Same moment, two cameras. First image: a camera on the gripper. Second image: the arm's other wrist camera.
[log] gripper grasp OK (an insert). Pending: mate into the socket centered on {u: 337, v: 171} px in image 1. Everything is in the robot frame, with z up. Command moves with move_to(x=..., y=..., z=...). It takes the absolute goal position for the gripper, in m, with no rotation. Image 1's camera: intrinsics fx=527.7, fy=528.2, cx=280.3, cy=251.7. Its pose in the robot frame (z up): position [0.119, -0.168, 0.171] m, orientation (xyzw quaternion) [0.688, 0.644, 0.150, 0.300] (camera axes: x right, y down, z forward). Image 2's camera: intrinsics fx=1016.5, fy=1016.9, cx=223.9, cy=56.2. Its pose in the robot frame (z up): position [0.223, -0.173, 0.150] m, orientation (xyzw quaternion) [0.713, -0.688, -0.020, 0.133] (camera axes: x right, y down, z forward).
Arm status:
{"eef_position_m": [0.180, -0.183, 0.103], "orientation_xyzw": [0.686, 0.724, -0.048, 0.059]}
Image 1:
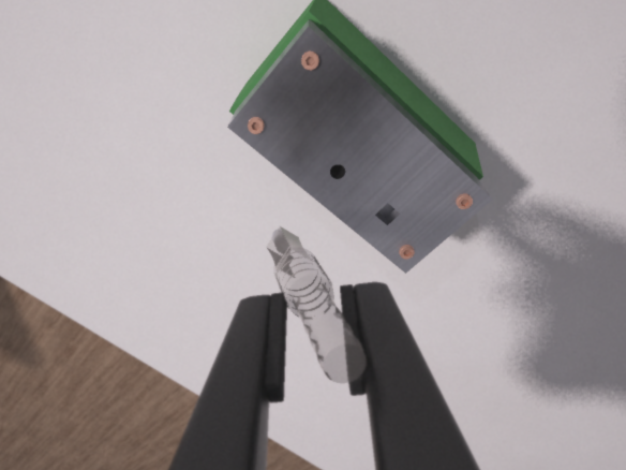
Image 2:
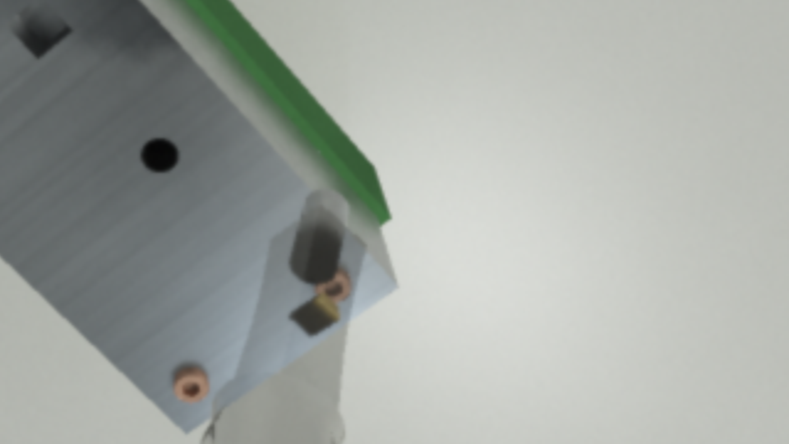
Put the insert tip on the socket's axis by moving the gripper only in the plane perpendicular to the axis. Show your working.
Now at [0.180, -0.183, 0.103]
Move by [-0.007, 0.015, -0.003]
x: 0.180 - 0.007 = 0.173
y: -0.183 + 0.015 = -0.168
z: 0.103 - 0.003 = 0.100
Final answer: move_to(x=0.173, y=-0.168, z=0.100)
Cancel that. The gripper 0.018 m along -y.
move_to(x=0.180, y=-0.201, z=0.103)
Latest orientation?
[0.686, 0.724, -0.048, 0.059]
